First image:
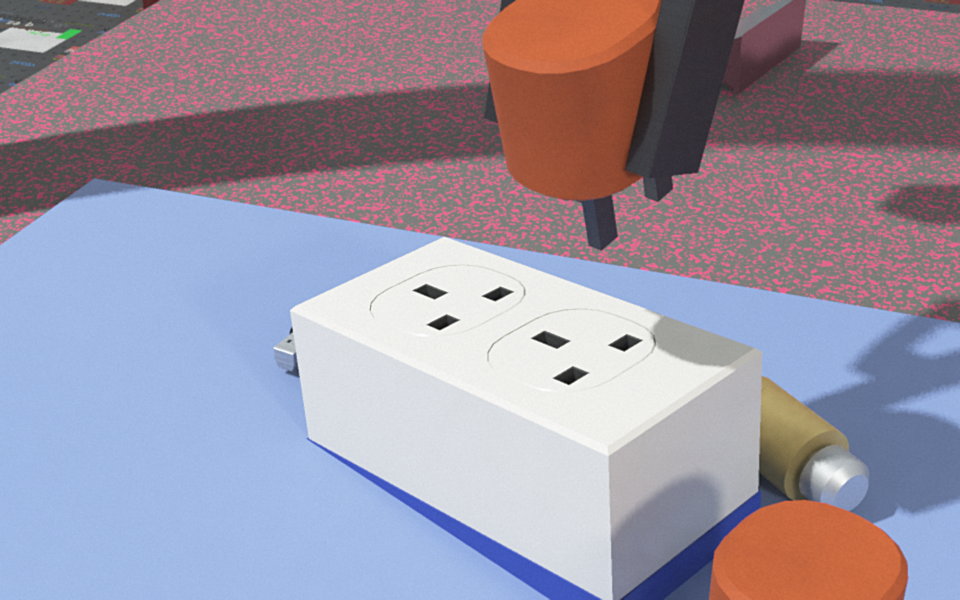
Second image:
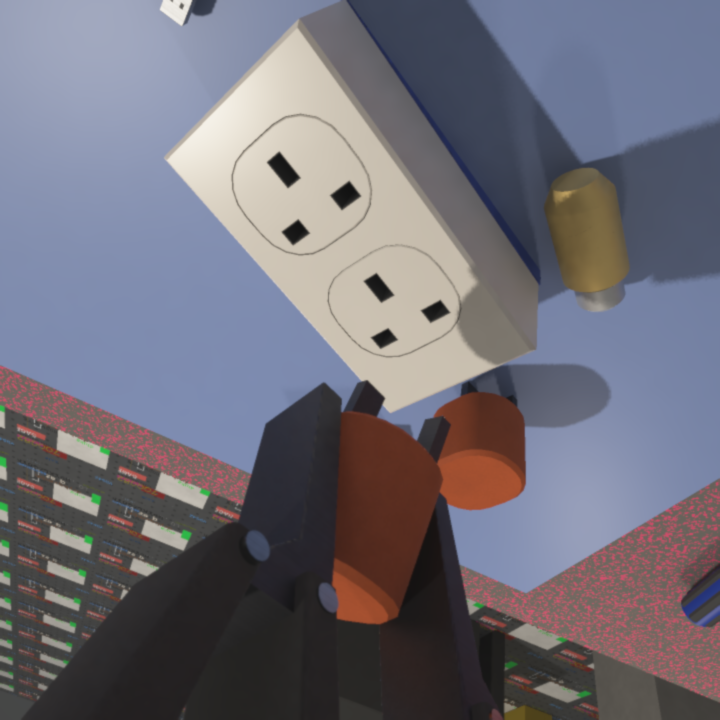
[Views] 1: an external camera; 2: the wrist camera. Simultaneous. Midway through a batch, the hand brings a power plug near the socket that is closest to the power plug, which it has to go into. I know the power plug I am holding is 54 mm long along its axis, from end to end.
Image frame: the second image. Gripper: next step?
Swing the power plug's back end 4.4 degrees right and 14.0 degrees towards the camera, pivoting on its tip. Shift the power plug 9 mm left and 4 mm towards the camera. Then push it straight in.
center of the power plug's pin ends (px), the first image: (601, 206)
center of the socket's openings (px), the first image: (571, 347)
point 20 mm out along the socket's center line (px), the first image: (568, 280)
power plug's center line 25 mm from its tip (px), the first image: (589, 122)
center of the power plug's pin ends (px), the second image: (388, 405)
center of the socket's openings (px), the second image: (392, 304)
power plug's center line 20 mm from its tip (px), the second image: (362, 464)
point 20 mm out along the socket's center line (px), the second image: (379, 338)
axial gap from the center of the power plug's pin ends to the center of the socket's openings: 43 mm
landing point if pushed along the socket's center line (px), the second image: (415, 323)
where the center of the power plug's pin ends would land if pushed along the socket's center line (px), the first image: (606, 356)
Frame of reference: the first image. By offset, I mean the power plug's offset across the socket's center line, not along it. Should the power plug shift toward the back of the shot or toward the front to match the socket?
Toward the back
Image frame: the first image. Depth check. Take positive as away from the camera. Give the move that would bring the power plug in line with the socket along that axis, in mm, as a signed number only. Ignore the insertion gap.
+5
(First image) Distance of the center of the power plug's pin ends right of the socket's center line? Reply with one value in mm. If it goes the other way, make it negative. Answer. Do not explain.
9
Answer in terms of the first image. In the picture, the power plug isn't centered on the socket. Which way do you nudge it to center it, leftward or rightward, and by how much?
Leftward, 9 mm
